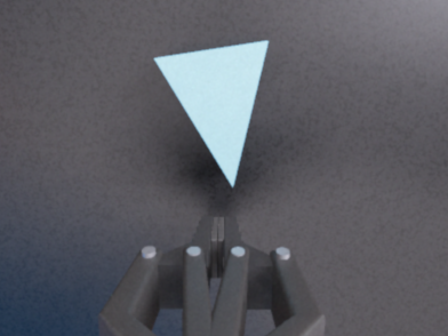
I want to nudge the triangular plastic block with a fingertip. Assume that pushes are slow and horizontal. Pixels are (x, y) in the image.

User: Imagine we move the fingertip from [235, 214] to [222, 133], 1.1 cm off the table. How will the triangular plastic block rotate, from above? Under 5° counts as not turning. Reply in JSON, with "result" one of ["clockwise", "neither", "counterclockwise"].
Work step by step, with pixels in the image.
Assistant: In the image, it goes mostly up.
The center of mass is at [219, 94].
The push's line passes through the center of mass.
Pushing up, through the center of mass, slides it with almost no turn.
Answer: {"result": "neither"}
